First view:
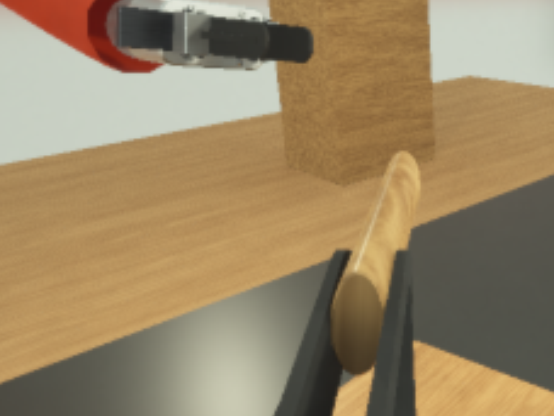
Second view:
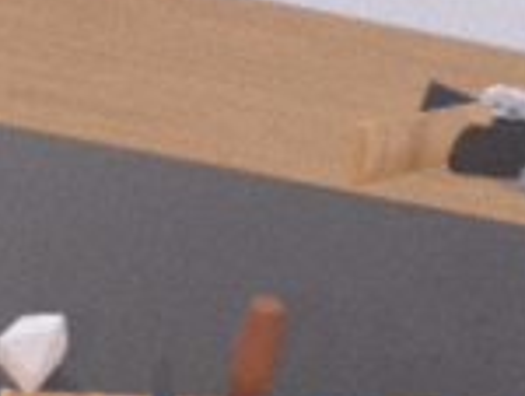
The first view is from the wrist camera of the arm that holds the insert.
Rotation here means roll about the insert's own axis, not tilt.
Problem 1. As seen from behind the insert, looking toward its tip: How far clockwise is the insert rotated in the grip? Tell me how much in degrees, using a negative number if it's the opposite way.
4.9
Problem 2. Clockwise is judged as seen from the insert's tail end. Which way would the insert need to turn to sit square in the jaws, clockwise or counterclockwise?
counterclockwise
